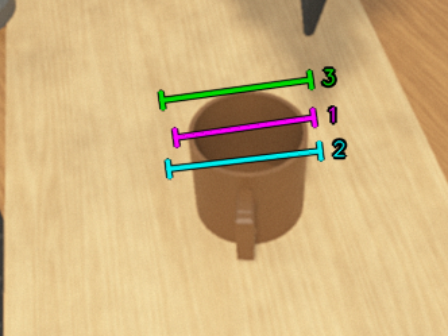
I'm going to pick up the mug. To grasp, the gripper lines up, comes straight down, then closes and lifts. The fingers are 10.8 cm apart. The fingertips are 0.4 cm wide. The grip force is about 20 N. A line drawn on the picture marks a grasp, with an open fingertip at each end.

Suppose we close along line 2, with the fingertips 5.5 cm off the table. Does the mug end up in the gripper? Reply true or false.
true
